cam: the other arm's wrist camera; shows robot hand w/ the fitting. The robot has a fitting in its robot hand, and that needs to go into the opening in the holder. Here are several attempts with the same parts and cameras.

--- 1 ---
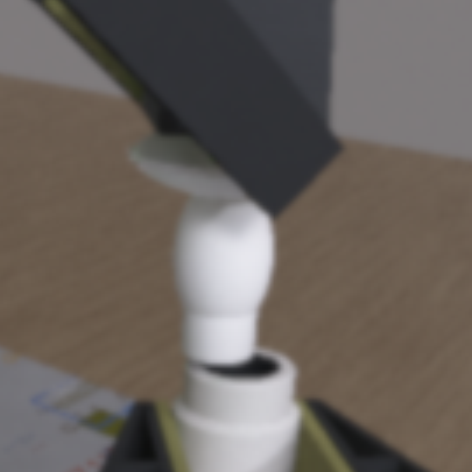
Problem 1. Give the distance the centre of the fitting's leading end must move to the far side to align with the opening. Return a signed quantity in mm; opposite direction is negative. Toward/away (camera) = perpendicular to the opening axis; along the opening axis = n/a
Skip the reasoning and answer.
1

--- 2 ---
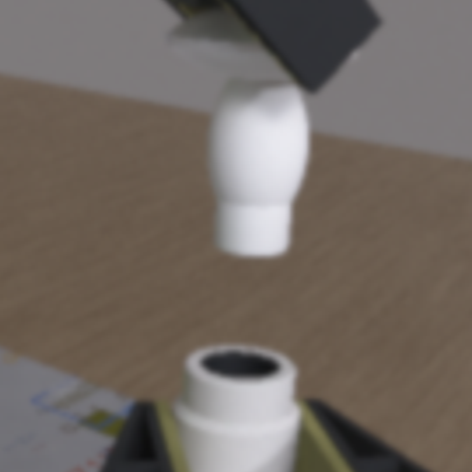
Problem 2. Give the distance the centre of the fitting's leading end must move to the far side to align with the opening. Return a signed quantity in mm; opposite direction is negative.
0

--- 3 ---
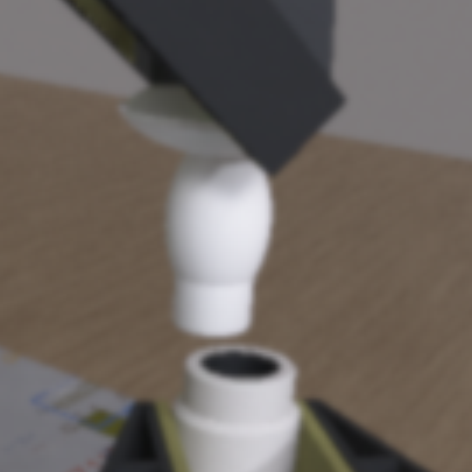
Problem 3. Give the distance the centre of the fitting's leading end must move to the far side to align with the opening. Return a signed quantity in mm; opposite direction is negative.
9

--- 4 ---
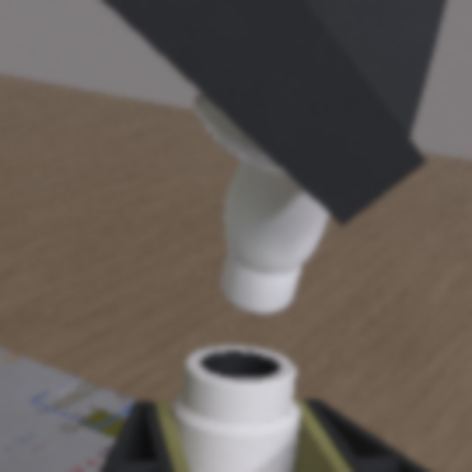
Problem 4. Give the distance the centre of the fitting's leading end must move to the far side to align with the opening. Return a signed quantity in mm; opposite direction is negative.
0

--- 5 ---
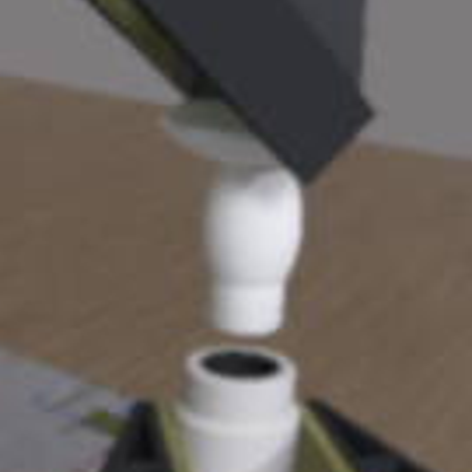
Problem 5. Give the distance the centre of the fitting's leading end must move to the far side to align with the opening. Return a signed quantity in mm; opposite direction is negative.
0

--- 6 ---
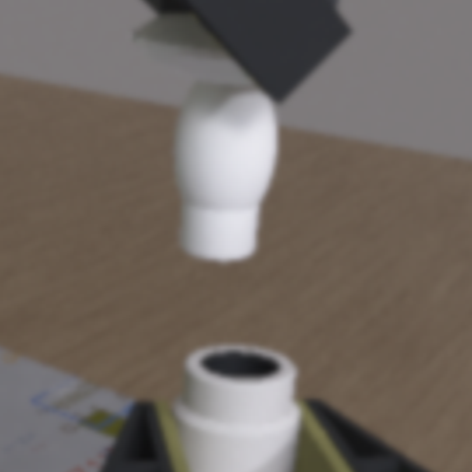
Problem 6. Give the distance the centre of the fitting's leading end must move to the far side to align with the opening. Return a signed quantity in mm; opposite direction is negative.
2

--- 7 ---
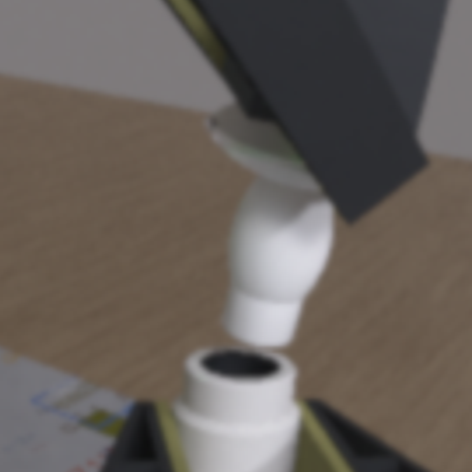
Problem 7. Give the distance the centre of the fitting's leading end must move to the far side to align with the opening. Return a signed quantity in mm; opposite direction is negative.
0

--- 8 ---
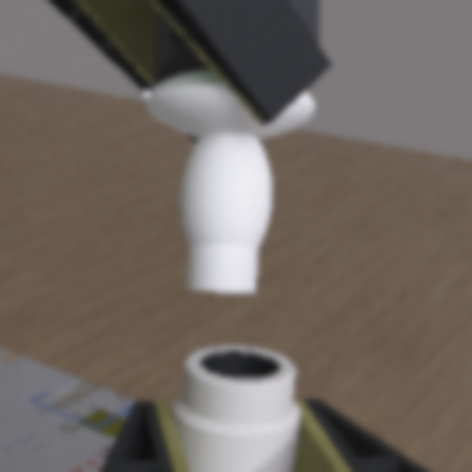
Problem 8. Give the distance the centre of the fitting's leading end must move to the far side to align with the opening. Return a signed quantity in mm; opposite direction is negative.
-10
